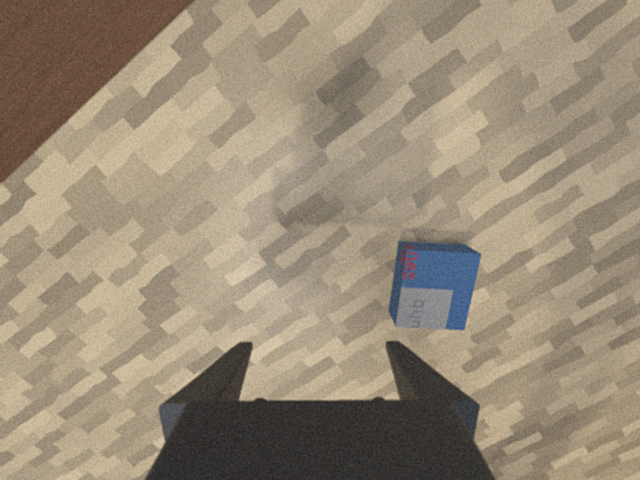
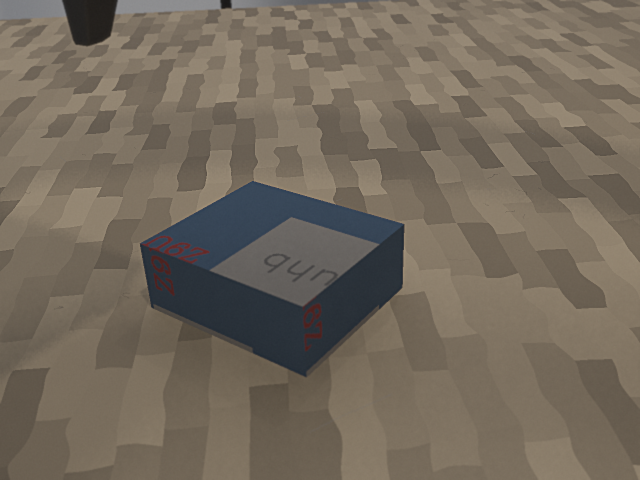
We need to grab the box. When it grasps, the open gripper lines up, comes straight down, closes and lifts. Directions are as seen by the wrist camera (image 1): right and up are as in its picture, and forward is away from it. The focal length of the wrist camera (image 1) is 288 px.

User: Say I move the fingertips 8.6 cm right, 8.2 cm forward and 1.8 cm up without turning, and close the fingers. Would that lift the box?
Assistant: Yes.

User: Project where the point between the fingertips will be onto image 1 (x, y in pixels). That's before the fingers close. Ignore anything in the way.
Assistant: (430, 283)
